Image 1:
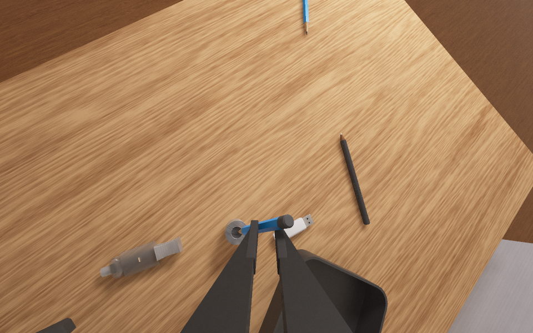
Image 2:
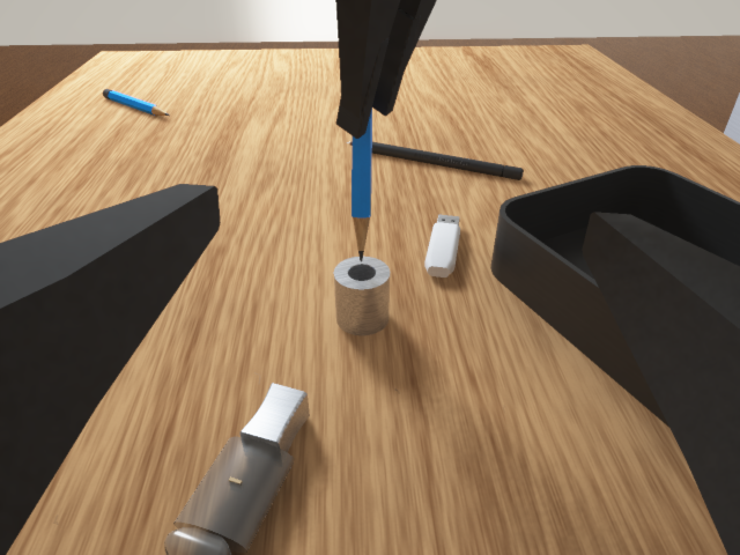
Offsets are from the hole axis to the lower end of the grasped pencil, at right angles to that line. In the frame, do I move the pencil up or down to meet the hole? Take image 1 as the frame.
down
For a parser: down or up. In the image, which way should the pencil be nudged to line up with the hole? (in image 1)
down
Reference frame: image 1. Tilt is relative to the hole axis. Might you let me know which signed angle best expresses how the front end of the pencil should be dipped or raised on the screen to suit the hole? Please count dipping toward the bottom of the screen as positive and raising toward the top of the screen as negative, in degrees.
-11.7°
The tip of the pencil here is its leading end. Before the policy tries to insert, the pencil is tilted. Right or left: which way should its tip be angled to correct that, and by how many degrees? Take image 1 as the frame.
Right, 16.6 degrees
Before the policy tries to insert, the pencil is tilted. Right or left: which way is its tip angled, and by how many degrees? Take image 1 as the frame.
Left, 16.6 degrees
